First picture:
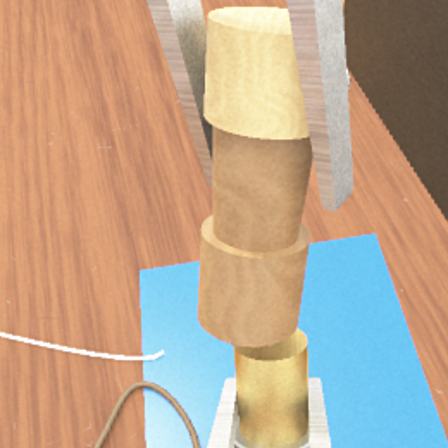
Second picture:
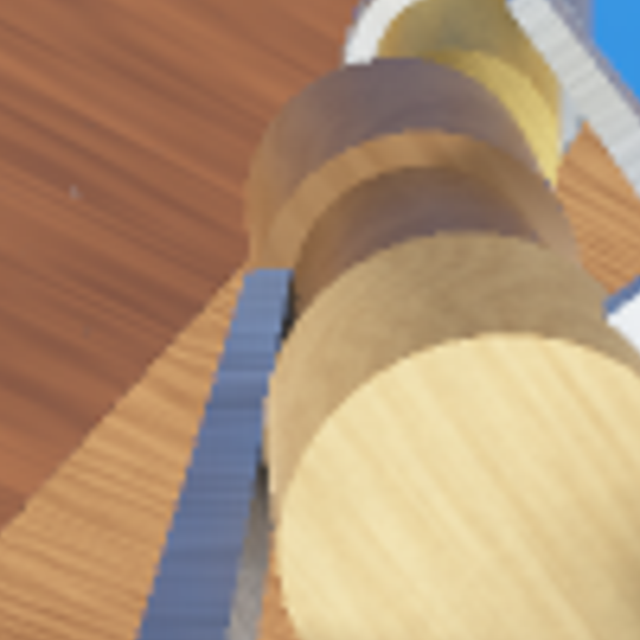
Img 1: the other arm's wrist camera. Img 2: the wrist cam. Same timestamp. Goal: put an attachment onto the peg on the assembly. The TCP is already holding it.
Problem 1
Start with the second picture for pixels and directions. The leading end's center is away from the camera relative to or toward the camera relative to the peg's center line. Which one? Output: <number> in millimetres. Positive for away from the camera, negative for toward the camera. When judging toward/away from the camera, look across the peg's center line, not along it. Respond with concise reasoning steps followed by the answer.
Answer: The second picture: leading end at (392, 198), peg at (453, 152)
The first picture: leading end at (247, 317), peg at (270, 341)
Let g be the gap along the axis, d the offset away from the second picture's camera, and s the offset to the right in the second picture
s ≈ -4.2 mm
In the second picture it looks 4.6 mm out along the axis: 0.28 g + 0.96 d + 0.03 s = 4.6
In the first picture it looks 5.8 mm out along the axis: 0.86 g - 0.33 d - 0.38 s = 5.8
Solving: g = 6.1 mm, d = 3.1 mm
Final answer: 3.1
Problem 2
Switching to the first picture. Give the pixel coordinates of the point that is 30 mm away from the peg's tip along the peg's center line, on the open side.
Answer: (265, 224)
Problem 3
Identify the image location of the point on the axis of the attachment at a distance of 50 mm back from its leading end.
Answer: (266, 111)
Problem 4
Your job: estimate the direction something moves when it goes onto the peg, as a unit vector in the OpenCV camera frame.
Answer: [0.05, 0.90, 0.44]
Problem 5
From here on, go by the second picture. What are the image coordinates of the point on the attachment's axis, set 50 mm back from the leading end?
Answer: (463, 428)
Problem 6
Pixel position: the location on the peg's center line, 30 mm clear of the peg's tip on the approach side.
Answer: (434, 265)
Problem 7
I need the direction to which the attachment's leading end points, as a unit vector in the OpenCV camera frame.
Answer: [-0.11, -0.22, 0.97]
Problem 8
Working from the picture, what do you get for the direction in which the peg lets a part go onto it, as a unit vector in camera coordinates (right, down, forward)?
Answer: [0.05, -0.22, 0.97]
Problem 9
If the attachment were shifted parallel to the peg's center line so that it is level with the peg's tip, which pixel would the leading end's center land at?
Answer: (397, 177)
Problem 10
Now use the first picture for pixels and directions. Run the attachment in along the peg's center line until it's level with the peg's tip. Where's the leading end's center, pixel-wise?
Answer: (249, 339)
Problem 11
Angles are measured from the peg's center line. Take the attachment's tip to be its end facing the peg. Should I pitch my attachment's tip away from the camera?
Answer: No.
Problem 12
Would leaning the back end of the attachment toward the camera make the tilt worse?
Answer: Yes
